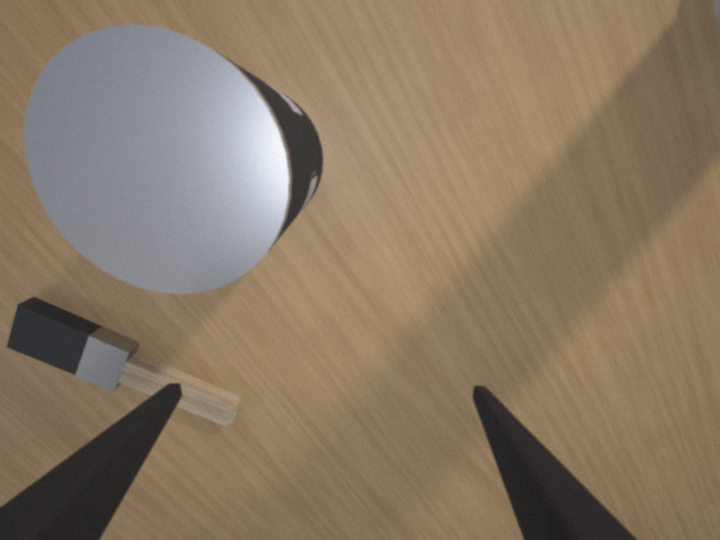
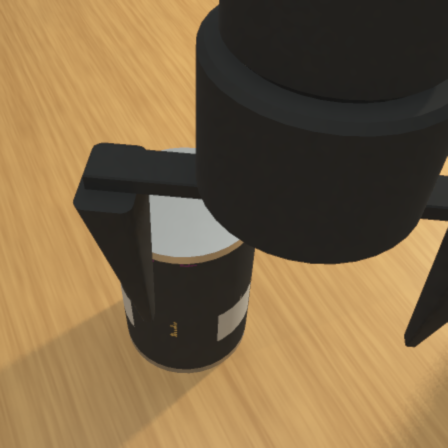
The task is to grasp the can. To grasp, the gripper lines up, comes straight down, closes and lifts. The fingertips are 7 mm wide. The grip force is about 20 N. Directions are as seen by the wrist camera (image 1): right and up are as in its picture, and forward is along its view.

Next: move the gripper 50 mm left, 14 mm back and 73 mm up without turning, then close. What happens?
It's held firmly, and lifts cleanly.
